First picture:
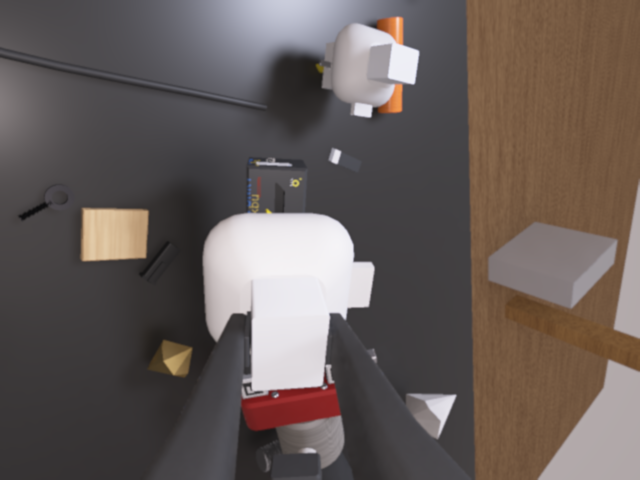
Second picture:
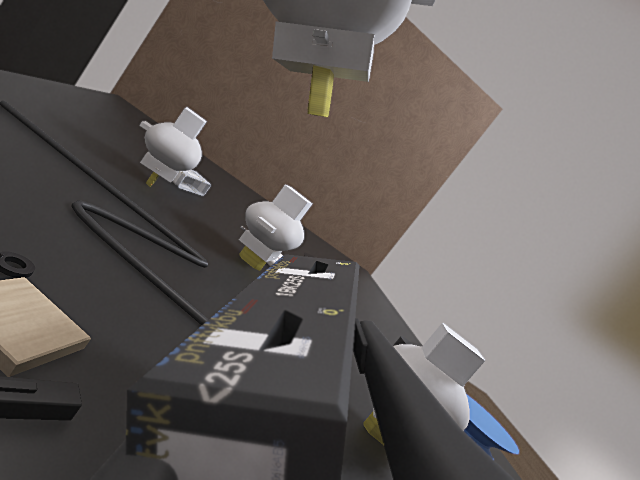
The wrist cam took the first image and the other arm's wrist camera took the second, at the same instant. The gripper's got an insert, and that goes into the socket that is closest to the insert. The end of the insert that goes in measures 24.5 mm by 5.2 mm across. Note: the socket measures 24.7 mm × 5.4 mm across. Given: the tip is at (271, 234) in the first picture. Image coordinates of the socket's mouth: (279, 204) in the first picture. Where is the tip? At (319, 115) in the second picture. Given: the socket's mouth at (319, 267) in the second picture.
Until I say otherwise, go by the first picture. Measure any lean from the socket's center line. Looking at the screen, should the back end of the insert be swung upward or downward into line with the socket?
upward
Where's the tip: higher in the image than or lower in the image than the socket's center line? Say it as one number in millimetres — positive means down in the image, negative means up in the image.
-0.5
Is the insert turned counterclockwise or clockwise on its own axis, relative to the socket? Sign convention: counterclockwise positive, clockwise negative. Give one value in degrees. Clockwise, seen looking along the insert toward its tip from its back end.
1
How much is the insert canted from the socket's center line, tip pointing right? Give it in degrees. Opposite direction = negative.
-3
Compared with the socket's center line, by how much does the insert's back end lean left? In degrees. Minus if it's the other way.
-3
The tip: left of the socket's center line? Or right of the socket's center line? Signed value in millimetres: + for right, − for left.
-4.9
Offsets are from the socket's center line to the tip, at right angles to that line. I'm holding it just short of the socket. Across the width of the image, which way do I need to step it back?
To the right.
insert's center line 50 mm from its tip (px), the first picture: (281, 300)
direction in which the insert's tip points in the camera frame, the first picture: [-0.17, -0.44, 0.88]
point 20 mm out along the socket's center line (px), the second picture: (324, 213)
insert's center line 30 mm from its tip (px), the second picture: (331, 21)
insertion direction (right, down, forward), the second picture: [-0.09, 0.99, 0.14]
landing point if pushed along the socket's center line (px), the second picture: (306, 266)
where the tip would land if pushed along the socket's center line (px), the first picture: (270, 204)
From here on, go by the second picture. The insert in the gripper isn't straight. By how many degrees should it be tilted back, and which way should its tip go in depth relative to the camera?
8°, tip toward the camera
